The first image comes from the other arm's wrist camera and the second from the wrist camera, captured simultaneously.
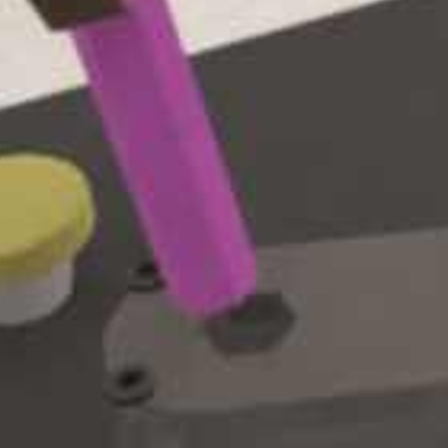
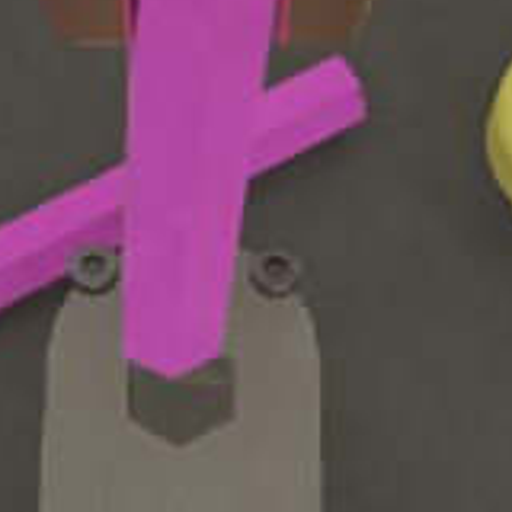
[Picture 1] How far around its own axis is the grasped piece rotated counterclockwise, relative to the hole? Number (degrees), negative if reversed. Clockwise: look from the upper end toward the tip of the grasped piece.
6

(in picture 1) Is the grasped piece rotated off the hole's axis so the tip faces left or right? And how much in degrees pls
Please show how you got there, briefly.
Tip at (216,288)
30 mm back along its center line: (155,119)
If it were straight, that would be at (187,121)
The difference has a component of 31.2 px left
At about 7.72 px/mm, that's 31.2 / 7.72 = 4.0 mm
Its upper end leans asin(4.0 / 30) = 8° that way, so its tip points right
Answer: 8° right
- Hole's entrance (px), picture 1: (248,320)
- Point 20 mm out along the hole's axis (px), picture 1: (232,219)
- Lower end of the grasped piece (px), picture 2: (169,333)
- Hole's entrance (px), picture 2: (180,387)
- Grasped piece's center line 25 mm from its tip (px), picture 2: (182,201)
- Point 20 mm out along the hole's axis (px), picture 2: (178,319)
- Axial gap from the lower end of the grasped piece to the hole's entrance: 8.2 mm
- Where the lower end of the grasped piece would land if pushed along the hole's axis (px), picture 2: (171,360)
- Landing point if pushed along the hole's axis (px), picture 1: (223,329)

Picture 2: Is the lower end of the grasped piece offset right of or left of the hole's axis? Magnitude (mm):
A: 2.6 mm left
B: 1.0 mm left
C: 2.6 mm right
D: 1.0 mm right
B

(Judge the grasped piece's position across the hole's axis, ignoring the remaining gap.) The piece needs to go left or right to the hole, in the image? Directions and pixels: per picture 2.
Right

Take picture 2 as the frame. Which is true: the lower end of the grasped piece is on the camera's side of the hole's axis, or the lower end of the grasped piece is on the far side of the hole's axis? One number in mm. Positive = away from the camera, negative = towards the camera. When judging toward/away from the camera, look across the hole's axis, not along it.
3.7

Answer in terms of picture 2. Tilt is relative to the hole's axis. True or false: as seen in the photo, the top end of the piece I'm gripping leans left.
False

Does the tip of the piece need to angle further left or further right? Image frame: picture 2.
Further right

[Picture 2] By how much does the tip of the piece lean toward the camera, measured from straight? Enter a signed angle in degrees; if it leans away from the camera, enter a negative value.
8°
